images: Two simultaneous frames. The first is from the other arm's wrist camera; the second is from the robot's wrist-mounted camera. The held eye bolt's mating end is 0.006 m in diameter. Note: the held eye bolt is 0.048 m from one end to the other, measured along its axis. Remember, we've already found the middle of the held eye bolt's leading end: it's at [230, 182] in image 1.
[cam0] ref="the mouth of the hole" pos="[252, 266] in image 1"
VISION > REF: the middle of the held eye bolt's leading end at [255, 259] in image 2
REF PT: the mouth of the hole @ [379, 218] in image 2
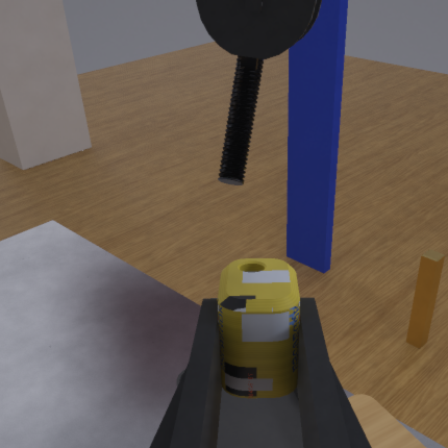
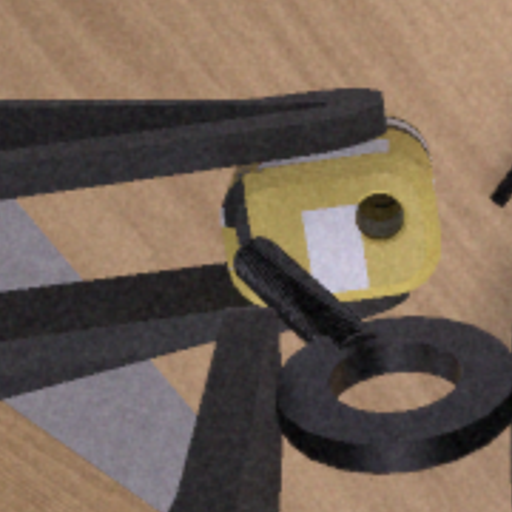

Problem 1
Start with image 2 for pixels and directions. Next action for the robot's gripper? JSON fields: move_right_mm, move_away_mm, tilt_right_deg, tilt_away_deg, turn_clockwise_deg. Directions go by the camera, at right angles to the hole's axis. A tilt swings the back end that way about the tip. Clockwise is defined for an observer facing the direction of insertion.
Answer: {"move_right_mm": 14.6, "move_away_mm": 0.3, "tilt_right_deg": -27, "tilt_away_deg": -3, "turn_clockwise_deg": 0}
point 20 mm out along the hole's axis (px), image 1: [250, 191]
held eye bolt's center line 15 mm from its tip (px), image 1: [241, 113]
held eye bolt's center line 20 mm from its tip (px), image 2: [328, 327]
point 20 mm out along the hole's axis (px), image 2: [379, 262]
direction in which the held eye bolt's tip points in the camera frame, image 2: [-0.45, -0.40, 0.80]
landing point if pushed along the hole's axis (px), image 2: [270, 202]
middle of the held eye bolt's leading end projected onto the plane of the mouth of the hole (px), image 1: [234, 289]

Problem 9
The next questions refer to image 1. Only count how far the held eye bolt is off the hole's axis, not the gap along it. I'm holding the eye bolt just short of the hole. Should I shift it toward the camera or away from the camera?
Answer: I should shift it away from the camera.

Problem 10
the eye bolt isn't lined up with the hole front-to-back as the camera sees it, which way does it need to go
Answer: back, away from the camera

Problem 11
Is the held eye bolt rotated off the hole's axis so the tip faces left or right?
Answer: left

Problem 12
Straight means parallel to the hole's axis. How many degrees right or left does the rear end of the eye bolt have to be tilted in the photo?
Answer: 11° left.
